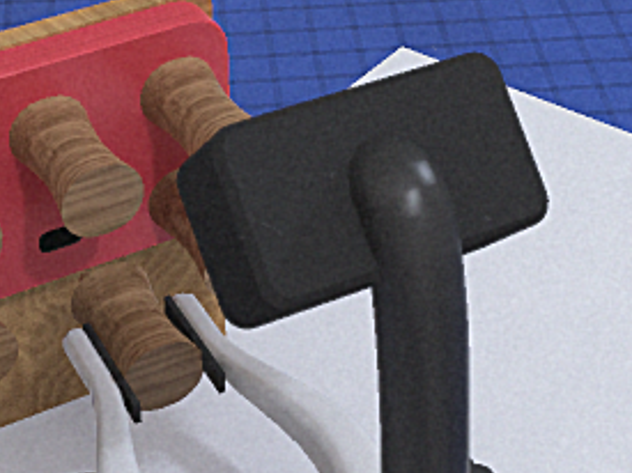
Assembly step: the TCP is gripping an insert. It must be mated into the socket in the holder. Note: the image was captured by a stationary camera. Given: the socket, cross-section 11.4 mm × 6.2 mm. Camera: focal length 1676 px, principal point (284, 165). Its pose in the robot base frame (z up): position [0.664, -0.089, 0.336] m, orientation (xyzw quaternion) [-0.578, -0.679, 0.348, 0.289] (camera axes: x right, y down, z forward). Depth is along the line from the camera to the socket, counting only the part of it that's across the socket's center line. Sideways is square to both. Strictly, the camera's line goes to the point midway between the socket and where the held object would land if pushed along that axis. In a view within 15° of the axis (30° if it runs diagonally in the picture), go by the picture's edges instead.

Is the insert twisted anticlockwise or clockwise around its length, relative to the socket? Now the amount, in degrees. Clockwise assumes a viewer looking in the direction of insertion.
0°
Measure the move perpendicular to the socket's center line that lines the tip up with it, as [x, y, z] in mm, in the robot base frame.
[1.2, -1.5, 0.0]
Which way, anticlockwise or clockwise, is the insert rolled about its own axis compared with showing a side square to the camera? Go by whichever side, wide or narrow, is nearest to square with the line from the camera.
clockwise
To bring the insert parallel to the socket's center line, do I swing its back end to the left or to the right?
right
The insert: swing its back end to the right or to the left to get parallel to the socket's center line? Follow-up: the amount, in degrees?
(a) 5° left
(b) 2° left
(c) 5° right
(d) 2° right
d
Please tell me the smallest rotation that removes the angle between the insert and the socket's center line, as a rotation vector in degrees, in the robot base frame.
[0, 0, 2]
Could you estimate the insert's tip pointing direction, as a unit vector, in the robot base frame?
[-0.80, -0.60, 0.00]
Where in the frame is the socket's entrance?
(60, 237)
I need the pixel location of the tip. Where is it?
(96, 274)
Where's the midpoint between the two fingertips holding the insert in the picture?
(126, 318)
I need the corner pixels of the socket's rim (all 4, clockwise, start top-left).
(39, 235), (80, 221), (82, 240), (41, 254)
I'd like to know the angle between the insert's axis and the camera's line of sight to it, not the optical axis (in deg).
43°
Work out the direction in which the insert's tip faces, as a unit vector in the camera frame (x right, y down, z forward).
[-0.46, -0.52, 0.72]
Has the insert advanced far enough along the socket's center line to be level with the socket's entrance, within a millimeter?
no
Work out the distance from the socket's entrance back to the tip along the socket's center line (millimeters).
17.8 mm
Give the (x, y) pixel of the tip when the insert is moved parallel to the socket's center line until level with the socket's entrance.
(67, 235)
